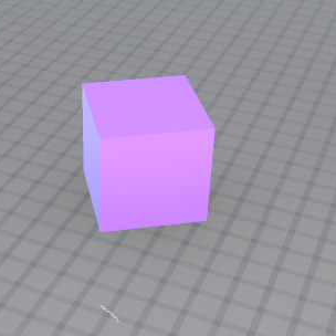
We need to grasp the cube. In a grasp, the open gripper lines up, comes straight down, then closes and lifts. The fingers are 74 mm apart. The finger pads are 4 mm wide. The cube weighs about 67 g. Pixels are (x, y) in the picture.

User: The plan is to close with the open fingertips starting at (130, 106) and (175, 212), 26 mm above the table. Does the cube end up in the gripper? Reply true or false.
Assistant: true
